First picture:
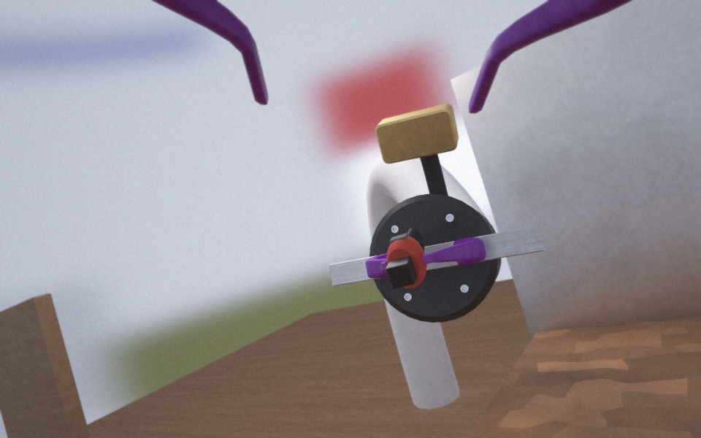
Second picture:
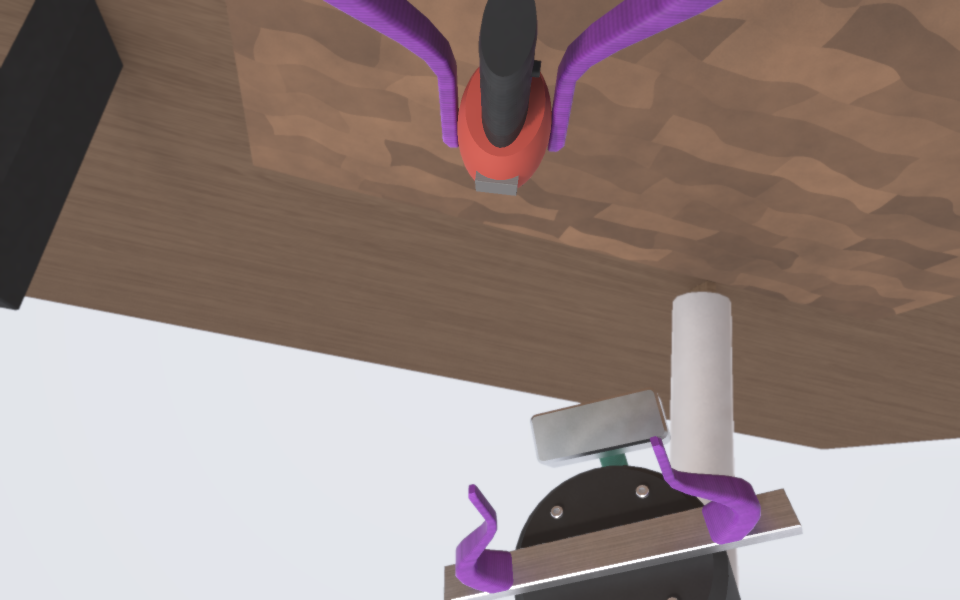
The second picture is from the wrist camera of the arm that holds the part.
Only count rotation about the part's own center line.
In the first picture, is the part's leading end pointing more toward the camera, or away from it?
Toward
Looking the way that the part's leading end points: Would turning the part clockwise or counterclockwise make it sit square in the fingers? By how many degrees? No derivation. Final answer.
4 degrees counterclockwise
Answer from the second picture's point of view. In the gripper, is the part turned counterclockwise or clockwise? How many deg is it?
4 degrees clockwise
